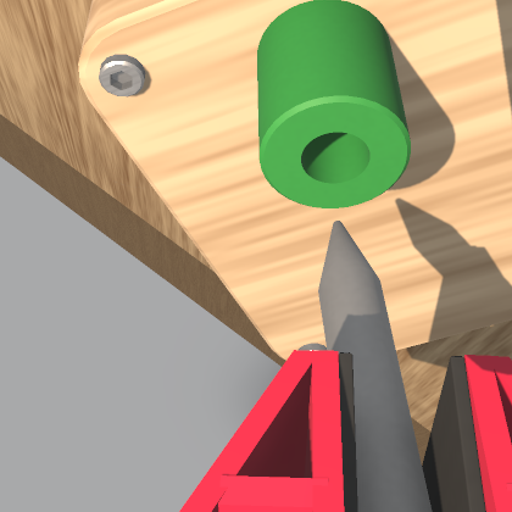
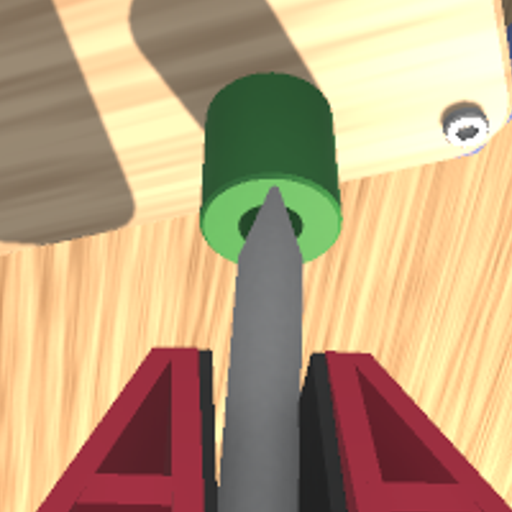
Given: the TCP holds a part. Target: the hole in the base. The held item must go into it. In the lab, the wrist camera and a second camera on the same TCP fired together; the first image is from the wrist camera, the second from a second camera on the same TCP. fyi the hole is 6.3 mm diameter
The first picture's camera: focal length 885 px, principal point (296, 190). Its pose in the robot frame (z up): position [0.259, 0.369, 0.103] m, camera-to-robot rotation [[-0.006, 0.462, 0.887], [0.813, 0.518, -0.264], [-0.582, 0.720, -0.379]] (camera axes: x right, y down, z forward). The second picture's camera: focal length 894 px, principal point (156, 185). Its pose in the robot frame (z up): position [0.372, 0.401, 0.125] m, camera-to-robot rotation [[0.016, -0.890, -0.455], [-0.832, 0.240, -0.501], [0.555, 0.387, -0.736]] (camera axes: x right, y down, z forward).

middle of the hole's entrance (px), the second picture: (270, 226)
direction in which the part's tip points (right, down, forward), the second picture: [0.13, -0.74, 0.66]
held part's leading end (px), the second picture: (274, 189)
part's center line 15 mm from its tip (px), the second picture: (266, 328)

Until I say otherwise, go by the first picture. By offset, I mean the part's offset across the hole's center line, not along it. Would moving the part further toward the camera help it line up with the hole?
Yes
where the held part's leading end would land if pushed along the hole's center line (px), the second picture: (274, 176)
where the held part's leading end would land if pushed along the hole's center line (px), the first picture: (336, 211)

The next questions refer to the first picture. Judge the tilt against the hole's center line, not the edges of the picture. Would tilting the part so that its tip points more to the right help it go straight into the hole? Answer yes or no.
yes

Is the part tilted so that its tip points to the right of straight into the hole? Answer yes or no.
no
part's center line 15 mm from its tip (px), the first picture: (361, 349)
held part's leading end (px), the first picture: (337, 223)
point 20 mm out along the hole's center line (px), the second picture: (273, 407)
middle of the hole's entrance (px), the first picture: (335, 158)
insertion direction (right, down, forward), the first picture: [-0.04, -0.70, 0.71]

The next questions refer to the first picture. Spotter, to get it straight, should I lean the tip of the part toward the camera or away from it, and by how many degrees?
Toward the camera, 3°
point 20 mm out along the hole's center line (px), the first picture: (356, 339)

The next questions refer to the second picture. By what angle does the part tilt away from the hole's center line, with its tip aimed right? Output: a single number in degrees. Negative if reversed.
3
